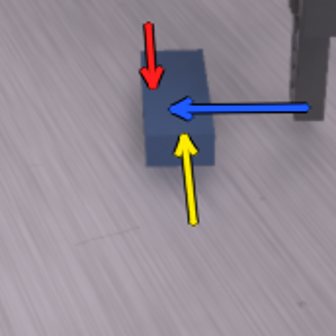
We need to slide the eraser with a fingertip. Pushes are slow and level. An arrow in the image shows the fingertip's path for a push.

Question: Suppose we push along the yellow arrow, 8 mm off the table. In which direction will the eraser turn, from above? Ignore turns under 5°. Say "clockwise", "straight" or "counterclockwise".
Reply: straight
